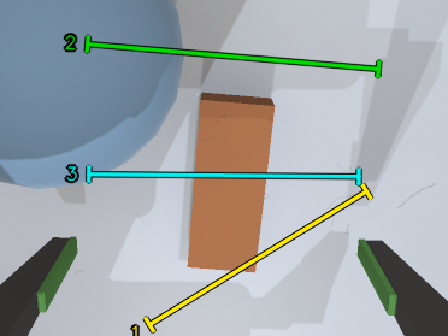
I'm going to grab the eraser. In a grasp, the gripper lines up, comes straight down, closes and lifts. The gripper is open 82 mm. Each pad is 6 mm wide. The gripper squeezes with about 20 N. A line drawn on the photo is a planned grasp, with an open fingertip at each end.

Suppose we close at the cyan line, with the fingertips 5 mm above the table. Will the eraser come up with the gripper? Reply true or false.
true
